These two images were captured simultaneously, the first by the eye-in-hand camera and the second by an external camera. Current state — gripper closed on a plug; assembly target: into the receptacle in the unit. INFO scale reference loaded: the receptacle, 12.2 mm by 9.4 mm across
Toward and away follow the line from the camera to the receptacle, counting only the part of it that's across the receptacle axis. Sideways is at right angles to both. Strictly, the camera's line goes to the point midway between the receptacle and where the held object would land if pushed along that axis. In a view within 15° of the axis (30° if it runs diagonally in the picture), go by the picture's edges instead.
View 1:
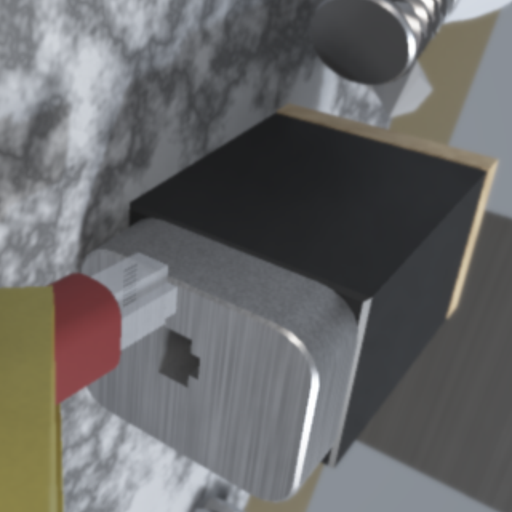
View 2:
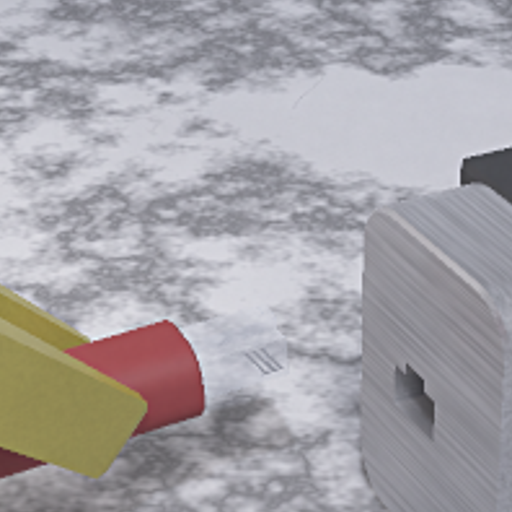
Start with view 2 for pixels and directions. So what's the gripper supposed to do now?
Tilt the plug's back end 5° to the near side, pivoting on its tip. Twist it 3° clockwise, as seen from its back end. Shift the plug 15.3 mm toward the bottom of the picture and 18.6 mm to the near side. Then guide it straight in.
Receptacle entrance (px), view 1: (174, 356)
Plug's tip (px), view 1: (152, 287)
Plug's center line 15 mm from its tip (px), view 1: (93, 320)
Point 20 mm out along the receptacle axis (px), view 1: (113, 410)
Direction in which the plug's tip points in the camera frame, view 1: [0.72, -0.30, 0.63]
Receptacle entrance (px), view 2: (414, 403)
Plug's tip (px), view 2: (274, 339)
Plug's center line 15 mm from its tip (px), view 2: (186, 366)
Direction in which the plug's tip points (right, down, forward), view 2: [0.90, -0.27, 0.33]
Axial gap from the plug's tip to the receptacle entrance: 11.9 mm
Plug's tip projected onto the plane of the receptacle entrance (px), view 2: (341, 321)
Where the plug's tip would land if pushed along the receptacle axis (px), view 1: (190, 259)
